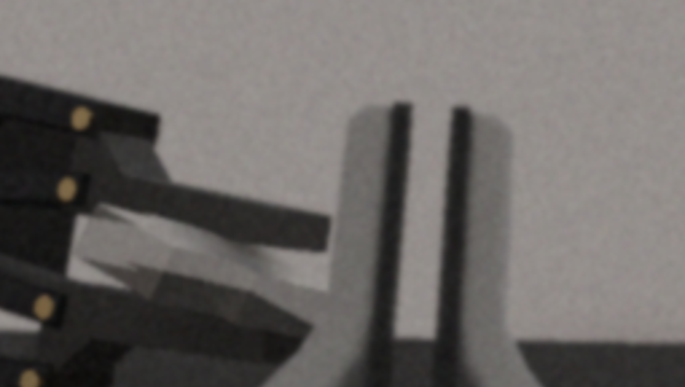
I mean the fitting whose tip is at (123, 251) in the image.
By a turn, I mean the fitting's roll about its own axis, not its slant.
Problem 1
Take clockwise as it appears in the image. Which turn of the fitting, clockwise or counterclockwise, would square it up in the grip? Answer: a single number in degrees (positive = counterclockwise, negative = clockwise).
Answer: 15

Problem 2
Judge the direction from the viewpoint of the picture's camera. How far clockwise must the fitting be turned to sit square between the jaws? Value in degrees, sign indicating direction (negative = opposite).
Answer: -15
